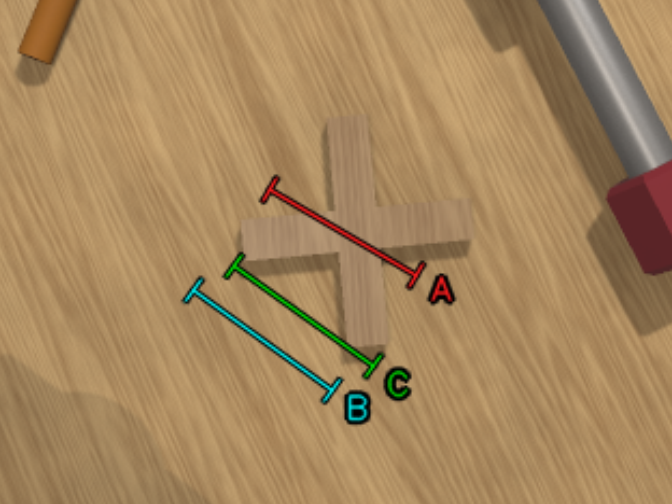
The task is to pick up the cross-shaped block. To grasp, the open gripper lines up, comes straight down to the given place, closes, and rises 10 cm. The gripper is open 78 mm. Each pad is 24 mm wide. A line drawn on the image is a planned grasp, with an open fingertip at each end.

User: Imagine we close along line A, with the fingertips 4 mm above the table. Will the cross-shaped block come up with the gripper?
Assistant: Yes.
